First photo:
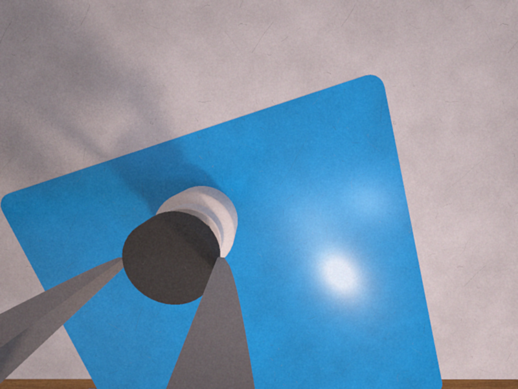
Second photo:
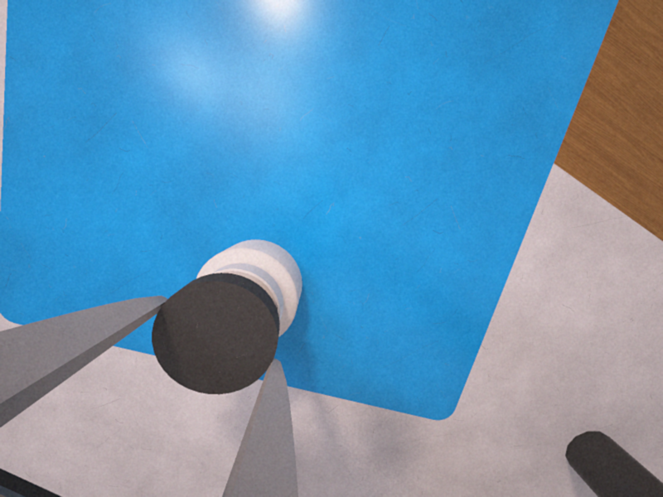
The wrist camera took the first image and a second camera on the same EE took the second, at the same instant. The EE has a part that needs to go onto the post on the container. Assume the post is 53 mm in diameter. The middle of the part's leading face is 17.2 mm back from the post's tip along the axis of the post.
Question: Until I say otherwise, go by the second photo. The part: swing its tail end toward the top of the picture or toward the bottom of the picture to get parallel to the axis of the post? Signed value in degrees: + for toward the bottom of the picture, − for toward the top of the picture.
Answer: +1
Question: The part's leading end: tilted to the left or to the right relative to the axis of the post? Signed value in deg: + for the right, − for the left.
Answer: -5
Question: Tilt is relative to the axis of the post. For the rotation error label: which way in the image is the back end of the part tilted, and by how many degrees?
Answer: Right, 5°
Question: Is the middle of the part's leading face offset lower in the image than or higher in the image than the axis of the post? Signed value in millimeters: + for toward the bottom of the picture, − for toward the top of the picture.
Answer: -0.1
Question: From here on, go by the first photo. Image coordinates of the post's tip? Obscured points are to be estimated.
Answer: (186, 241)
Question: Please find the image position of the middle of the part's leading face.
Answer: (178, 251)
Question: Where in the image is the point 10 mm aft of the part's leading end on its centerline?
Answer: (171, 259)
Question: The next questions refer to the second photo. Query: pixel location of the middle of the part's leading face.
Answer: (224, 325)
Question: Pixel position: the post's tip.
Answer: (235, 312)
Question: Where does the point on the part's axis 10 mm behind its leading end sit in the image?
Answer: (219, 334)
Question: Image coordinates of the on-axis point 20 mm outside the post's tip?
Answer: (222, 328)
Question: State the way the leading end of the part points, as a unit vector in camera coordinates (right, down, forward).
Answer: [-0.09, -0.17, 0.98]
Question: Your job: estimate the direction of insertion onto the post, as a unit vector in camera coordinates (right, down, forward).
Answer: [0.00, -0.19, 0.98]
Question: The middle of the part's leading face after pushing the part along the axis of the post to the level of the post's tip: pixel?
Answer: (235, 312)
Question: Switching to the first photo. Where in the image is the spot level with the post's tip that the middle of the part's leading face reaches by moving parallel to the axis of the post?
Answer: (186, 241)
